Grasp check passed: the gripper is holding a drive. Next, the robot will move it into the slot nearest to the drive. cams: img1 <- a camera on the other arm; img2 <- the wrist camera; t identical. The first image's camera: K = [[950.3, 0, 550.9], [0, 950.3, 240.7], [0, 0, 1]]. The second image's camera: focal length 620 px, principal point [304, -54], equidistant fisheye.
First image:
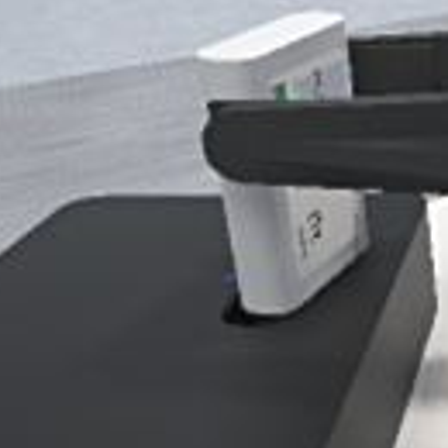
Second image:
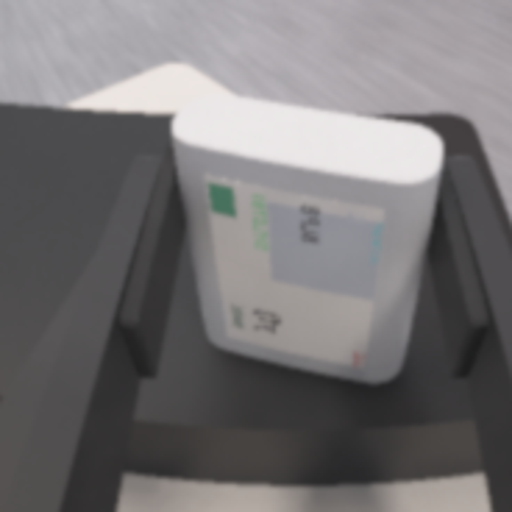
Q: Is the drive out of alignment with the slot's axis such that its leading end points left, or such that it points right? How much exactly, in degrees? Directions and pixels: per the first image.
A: 0.9° left

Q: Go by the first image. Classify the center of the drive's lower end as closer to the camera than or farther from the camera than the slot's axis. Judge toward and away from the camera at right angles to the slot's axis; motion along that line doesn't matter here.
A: Closer

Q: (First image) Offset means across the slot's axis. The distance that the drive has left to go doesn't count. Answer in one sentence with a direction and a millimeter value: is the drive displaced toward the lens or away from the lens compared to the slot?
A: It is displaced 3 mm toward the lens.

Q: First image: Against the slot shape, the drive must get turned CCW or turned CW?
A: CCW

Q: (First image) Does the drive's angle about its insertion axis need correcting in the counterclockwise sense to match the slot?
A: Yes.

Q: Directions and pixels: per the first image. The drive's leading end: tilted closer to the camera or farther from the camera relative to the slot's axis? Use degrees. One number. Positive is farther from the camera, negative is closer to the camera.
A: +0.3

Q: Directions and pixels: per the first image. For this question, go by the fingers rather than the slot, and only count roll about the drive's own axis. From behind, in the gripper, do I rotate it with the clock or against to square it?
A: against

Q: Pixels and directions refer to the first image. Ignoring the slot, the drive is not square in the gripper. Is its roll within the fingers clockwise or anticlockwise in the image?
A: Clockwise

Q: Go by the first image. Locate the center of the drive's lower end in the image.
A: [309, 272]

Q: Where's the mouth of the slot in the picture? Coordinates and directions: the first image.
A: [279, 278]

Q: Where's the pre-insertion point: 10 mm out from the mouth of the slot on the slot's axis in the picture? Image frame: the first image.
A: [271, 235]

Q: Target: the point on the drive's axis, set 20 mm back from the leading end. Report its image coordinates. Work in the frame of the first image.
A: [296, 182]

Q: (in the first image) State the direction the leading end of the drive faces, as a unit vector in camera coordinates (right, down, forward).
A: [0.02, 0.90, 0.43]

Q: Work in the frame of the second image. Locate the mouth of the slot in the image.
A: [308, 317]

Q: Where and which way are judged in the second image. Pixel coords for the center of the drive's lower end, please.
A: [304, 341]

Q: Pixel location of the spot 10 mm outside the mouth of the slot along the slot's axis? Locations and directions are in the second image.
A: [308, 286]

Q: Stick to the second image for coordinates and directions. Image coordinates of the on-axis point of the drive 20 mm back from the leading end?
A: [304, 276]

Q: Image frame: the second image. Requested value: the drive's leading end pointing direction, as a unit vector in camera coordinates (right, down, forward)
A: [0.00, 0.93, 0.36]

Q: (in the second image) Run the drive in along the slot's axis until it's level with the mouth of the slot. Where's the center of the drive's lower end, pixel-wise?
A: [304, 346]

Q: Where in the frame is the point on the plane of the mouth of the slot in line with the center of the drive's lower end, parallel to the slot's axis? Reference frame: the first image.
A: [310, 280]
